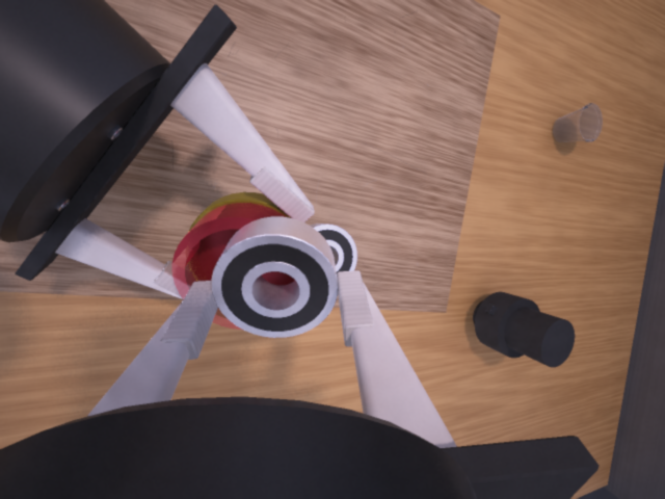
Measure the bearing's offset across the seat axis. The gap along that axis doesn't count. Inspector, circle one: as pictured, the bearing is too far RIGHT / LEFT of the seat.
Right
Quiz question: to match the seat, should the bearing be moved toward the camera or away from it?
Away from it
